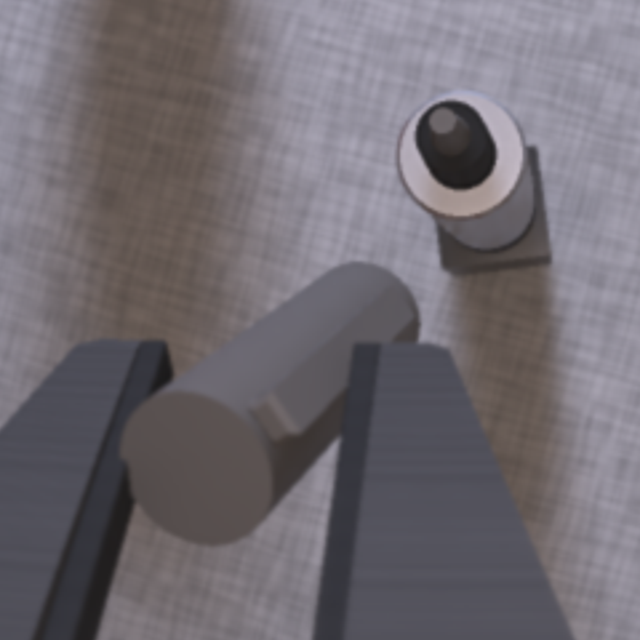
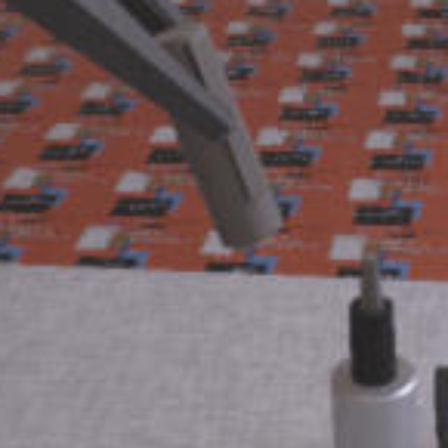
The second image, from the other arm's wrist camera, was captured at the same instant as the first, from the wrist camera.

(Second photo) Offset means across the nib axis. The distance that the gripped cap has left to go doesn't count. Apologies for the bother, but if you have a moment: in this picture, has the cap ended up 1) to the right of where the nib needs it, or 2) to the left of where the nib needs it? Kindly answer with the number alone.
2
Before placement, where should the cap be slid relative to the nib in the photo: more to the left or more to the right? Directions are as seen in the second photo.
It should be slid more to the right.
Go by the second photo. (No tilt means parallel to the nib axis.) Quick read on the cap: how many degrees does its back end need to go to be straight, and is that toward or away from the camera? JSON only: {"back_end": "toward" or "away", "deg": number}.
{"back_end": "toward", "deg": 8}
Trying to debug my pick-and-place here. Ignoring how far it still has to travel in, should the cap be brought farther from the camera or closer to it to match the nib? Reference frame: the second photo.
Closer
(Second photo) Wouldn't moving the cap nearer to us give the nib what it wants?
Yes
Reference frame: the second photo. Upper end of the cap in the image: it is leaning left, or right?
left
